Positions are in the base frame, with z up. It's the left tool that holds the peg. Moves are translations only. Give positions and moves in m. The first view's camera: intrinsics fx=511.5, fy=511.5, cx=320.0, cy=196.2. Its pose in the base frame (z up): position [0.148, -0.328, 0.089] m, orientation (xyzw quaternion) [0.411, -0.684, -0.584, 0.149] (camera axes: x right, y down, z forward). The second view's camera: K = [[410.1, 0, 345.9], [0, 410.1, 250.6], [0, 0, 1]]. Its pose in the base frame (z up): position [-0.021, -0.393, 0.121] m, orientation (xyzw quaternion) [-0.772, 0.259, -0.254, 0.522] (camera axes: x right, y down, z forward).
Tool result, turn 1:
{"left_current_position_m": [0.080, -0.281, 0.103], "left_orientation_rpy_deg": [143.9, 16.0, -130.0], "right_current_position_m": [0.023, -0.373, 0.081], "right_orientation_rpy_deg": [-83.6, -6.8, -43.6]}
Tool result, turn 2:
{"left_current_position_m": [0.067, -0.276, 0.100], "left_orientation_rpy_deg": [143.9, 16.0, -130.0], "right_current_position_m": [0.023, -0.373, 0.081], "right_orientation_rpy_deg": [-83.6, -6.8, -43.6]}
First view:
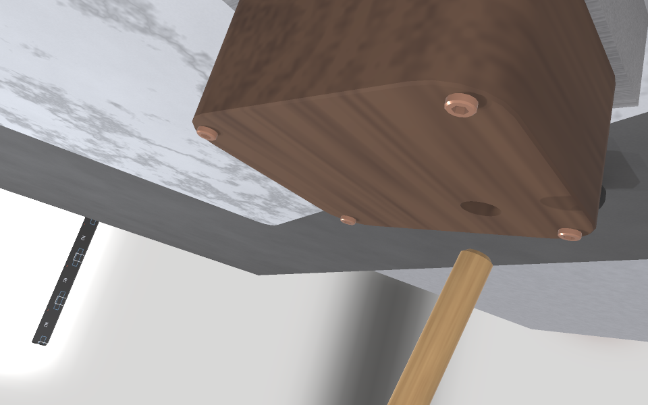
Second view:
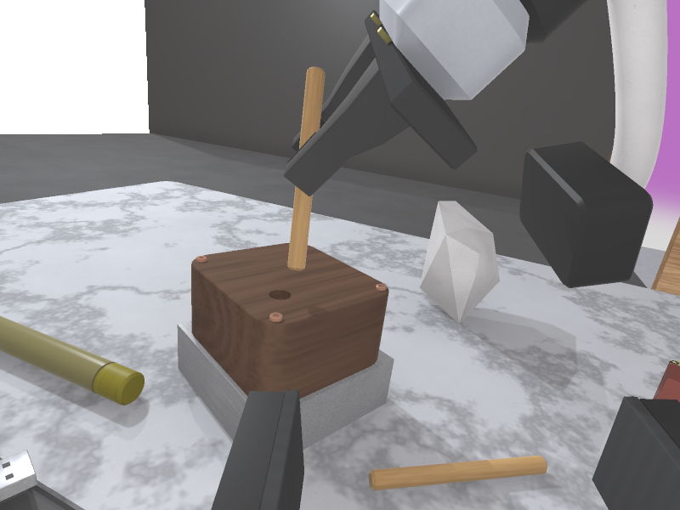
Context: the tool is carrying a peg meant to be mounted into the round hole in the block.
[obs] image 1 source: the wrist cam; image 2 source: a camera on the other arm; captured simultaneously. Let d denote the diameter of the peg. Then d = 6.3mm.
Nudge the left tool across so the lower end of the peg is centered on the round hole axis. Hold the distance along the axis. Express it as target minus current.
[-0.004, 0.003, 0.000]

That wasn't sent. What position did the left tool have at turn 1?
[0.080, -0.281, 0.103]

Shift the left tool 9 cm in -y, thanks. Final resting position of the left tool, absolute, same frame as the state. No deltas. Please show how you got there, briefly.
Now at [0.067, -0.276, 0.100]
Move by [0.000, -0.090, 0.000]
x: 0.067 + 0.000 = 0.067
y: -0.276 - 0.090 = -0.366
z: 0.100 + 0.000 = 0.100
So: [0.067, -0.366, 0.100]
